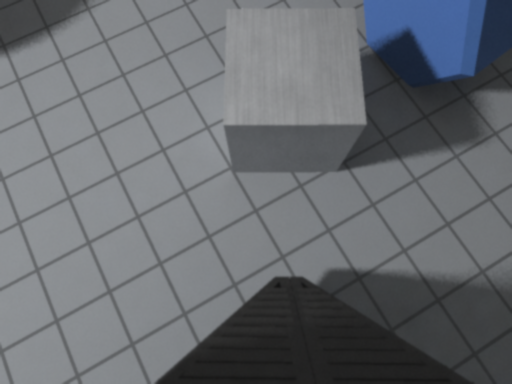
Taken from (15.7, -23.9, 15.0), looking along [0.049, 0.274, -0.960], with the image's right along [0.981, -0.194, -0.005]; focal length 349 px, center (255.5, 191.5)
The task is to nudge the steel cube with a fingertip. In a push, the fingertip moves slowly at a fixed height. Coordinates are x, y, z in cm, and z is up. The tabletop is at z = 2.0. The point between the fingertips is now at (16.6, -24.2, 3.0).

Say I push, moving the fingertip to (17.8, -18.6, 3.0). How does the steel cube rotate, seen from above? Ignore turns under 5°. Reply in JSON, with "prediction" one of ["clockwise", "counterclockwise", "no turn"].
{"prediction": "no turn"}
